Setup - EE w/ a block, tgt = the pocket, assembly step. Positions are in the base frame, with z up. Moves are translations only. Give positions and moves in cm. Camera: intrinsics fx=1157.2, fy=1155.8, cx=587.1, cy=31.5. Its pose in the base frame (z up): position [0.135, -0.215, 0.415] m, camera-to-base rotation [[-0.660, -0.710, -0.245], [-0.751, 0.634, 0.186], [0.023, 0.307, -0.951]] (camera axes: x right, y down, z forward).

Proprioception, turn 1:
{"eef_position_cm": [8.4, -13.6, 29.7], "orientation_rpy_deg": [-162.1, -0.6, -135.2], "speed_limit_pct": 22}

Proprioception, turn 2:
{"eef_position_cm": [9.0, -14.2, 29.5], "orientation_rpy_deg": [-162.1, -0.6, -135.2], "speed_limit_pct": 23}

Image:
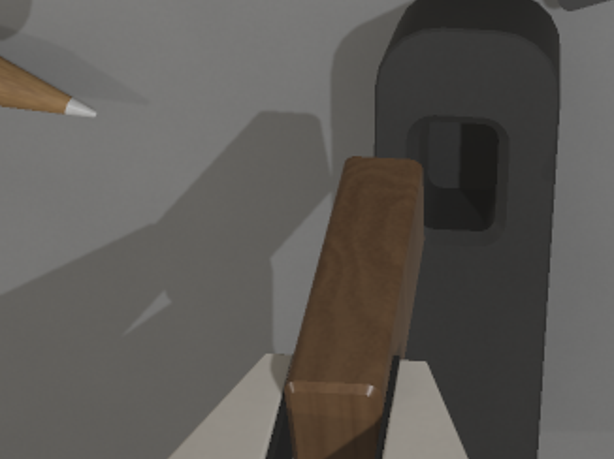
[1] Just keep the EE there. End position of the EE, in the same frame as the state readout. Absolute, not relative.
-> [9.0, -14.2, 29.5]

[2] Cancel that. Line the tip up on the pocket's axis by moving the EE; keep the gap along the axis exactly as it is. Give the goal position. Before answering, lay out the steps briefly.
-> Now at [9.0, -14.2, 29.5]
Move by [-1.1, -0.1, 0.0]
x: 9.0 - 1.1 = 7.9
y: -14.2 - 0.1 = -14.3
z: 29.5 + 0.0 = 29.5
Answer: [7.9, -14.3, 29.5]

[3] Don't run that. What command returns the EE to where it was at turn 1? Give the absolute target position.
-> [8.4, -13.6, 29.7]
